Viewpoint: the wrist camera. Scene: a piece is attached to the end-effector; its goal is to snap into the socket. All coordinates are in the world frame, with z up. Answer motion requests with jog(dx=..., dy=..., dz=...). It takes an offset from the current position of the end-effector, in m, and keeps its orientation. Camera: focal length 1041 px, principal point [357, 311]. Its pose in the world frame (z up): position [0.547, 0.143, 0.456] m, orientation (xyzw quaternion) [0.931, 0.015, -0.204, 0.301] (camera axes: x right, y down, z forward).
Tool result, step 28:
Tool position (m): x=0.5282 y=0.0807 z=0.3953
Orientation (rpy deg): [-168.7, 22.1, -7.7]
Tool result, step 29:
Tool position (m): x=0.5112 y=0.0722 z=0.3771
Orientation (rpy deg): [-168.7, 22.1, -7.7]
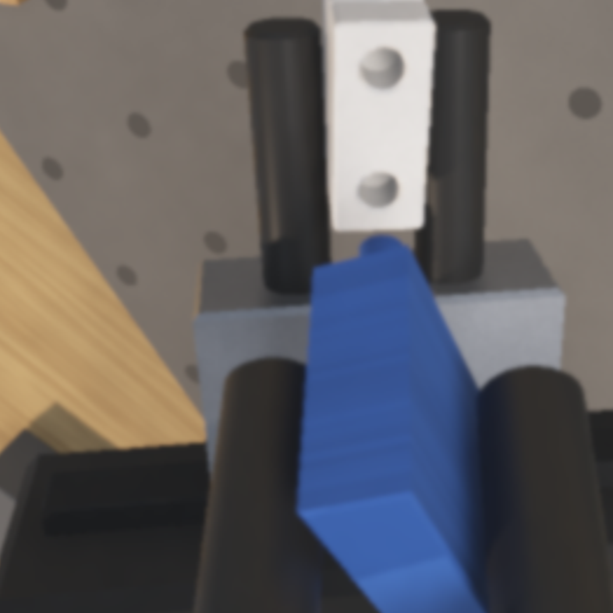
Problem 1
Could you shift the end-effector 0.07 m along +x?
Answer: jog(dx=0.0700, dy=0.0000, dz=0.0000)
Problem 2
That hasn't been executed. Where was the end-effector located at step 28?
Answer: x=0.5282 y=0.0807 z=0.3953
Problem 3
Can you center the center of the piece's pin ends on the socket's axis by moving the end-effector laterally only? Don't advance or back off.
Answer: jog(dx=0.0008, dy=0.0067, dz=-0.0002)
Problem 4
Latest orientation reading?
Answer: [-168.7, 22.1, -7.7]
